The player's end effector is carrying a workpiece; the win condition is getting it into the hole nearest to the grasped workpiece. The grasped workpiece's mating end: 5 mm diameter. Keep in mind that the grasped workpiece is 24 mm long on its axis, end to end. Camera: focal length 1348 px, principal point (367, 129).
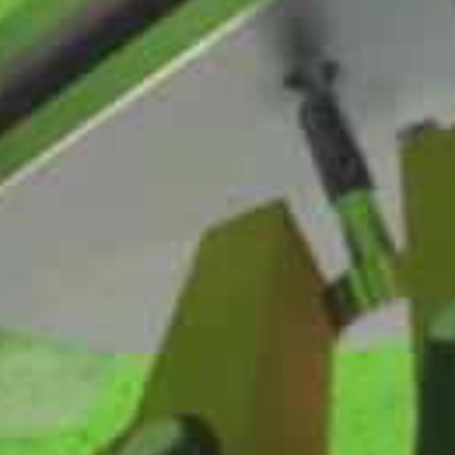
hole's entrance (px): (313, 81)
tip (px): (318, 101)
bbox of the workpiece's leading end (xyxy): [294, 88, 341, 115]
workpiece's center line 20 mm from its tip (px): (385, 282)
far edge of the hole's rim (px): (317, 95)
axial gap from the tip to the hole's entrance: 3 mm
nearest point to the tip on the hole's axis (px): (320, 104)
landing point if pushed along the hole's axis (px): (310, 78)
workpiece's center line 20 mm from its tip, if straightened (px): (373, 280)
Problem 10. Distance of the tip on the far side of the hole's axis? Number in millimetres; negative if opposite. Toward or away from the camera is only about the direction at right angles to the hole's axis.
-1
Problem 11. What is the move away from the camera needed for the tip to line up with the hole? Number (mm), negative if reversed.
1
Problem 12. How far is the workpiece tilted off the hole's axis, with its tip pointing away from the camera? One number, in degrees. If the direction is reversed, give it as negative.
-4
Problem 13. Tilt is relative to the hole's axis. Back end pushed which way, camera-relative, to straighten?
Toward the camera.
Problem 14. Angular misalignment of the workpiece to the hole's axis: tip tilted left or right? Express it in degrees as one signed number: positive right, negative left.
-3
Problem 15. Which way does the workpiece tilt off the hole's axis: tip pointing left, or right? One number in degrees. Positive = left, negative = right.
3
